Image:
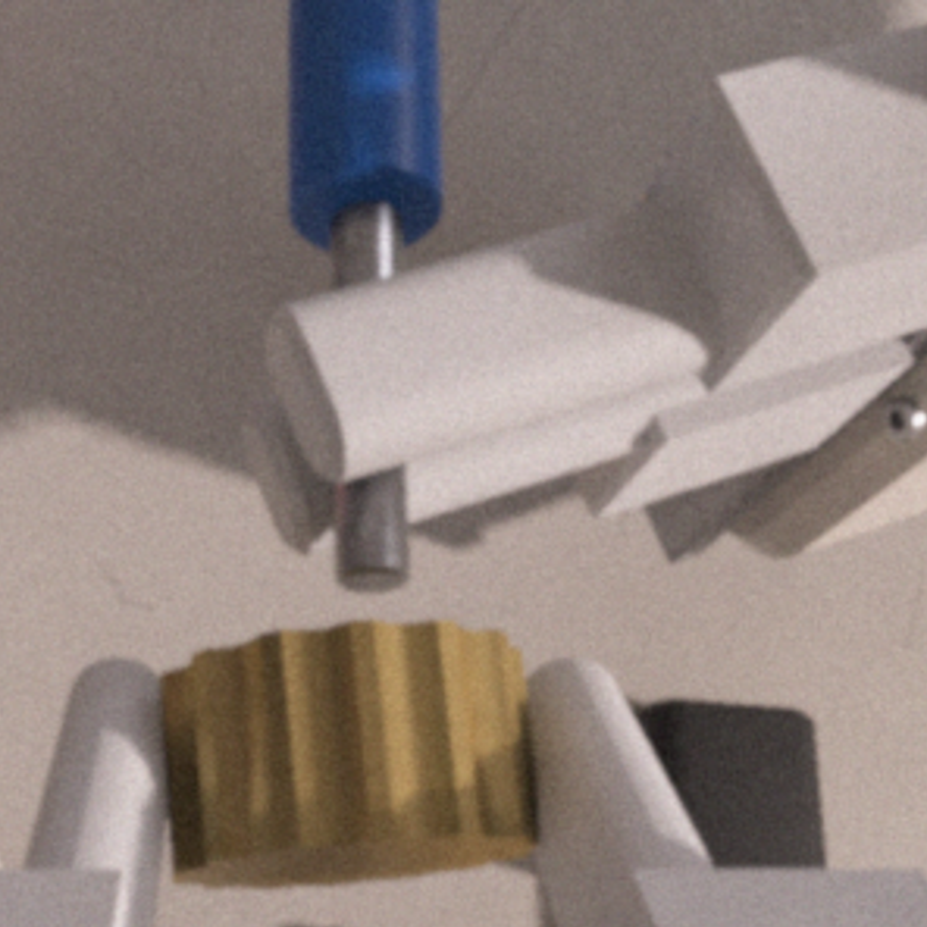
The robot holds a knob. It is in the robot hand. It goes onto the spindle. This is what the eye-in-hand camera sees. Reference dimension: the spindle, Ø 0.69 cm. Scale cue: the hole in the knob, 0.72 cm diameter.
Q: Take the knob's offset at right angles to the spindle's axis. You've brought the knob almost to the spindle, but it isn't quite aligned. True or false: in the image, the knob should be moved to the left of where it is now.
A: False

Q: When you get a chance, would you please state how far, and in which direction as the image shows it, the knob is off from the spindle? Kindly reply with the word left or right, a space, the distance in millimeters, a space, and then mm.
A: left 3.2 mm

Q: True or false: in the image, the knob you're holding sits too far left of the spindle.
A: True

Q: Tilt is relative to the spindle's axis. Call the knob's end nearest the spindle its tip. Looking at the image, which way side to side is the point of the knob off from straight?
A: Left
